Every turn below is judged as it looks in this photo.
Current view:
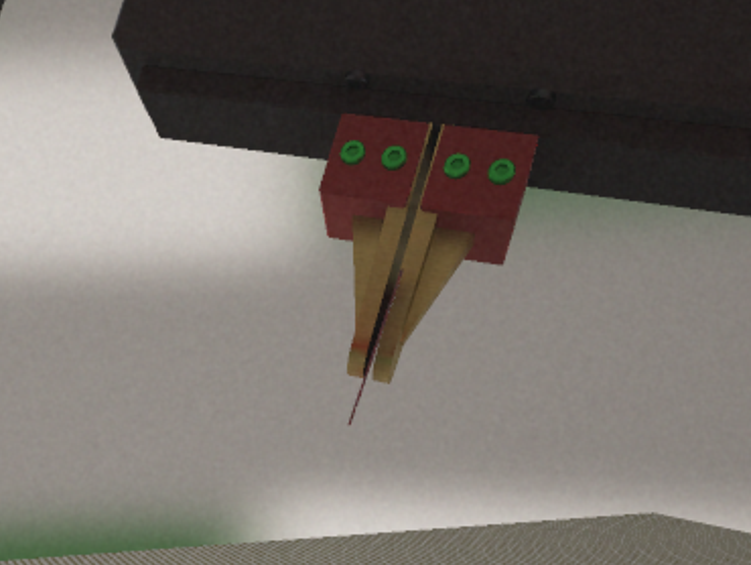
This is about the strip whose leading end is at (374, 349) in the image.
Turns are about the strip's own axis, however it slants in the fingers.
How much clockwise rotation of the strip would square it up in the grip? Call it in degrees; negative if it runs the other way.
-4
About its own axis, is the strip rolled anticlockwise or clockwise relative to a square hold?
clockwise
